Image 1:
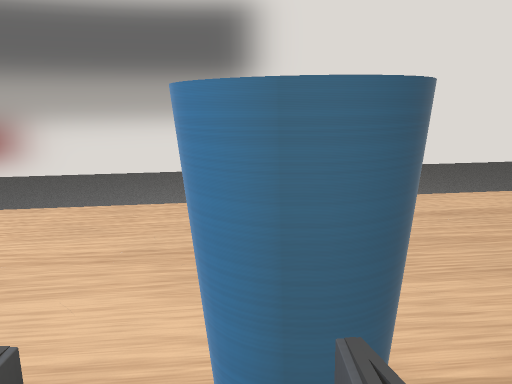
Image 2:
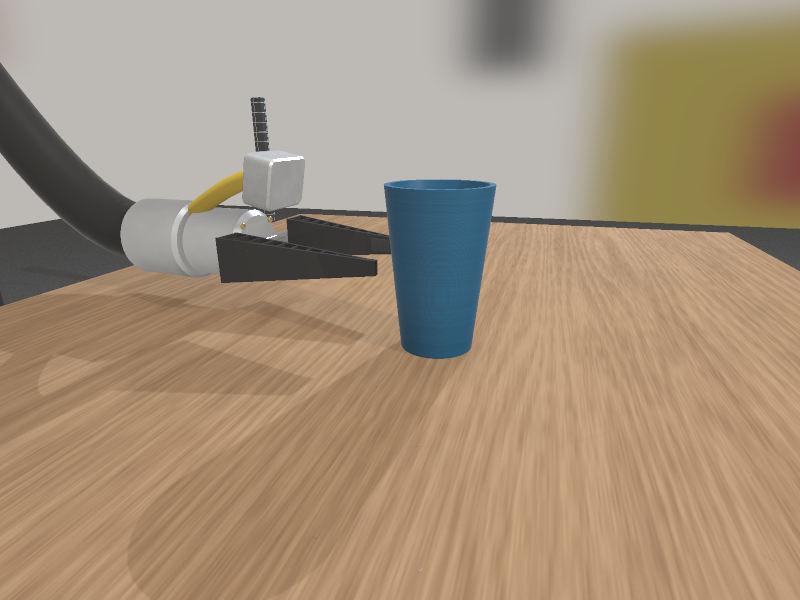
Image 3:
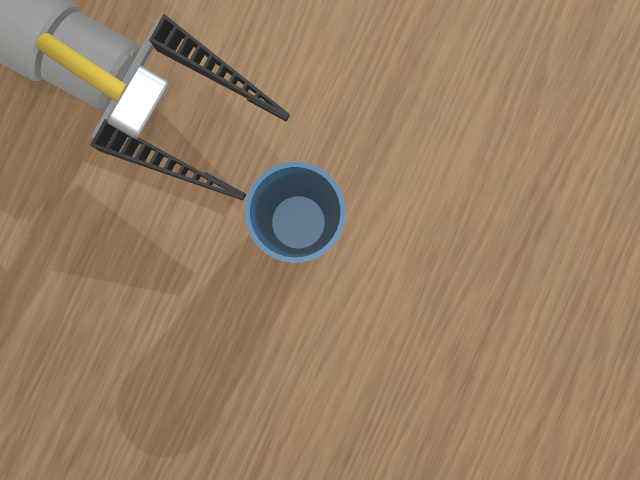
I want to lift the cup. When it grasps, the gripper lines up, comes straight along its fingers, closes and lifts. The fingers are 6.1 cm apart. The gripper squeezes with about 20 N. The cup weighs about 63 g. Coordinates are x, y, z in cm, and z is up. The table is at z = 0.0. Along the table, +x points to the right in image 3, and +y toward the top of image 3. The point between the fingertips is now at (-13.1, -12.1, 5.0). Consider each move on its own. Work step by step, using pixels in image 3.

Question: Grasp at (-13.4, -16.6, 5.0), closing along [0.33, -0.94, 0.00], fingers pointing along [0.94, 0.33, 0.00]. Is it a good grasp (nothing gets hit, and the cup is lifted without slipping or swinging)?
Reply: Open fingertips: (247, 178) and (275, 257)
Their height above the table: 5.0 cm
Way in: clear.
The fingers overlap it by 0.5 cm from their tips.
They only catch its edge, so the first finger pushes it aside.
Answer: No

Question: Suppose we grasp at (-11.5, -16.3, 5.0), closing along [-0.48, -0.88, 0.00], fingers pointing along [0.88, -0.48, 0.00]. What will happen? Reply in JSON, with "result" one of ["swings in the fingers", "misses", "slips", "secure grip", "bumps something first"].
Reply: Open fingertips: (267, 251) and (308, 177)
Their height above the table: 5.0 cm
Way in: clear.
The fingers overlap it by 2.2 cm from their tips.
Width at the pads: 5.5 cm
Once gripped, the pads press on it about 10° from head-on.
Weight: about 63 g
Center of mass: (297, 217)
The pads can hold that.
Answer: {"result": "secure grip"}

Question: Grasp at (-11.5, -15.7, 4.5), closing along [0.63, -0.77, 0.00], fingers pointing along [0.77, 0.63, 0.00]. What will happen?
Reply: Open fingertips: (261, 175) and (314, 239)
Their height above the table: 4.5 cm
Way in: a finger hits the cup at (293, 256).
Answer: A finger hits the cup on the way in.

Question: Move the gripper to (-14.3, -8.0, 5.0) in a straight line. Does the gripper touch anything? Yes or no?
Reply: Path of the gripper's tip: (266, 157) to (249, 100)
Height above the table: 5.0 cm to 5.0 cm
Nothing is in the way.
Answer: No

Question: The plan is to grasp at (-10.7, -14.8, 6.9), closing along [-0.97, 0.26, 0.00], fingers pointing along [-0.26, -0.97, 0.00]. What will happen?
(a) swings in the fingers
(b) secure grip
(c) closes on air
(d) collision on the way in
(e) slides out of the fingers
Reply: Open fingertips: (256, 179) and (340, 202)
Their height above the table: 6.9 cm
Way in: clear.
The fingers overlap it by 1.3 cm from their tips.
They meet a corner or a slope.
That's too steep for friction to hold.
Answer: e
